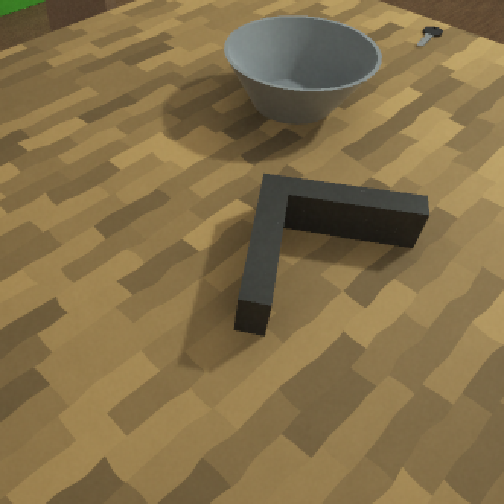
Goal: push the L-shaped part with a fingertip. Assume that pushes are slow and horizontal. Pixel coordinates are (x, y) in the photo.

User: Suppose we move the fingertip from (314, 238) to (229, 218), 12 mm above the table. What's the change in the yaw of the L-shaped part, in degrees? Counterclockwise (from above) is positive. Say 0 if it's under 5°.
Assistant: 0
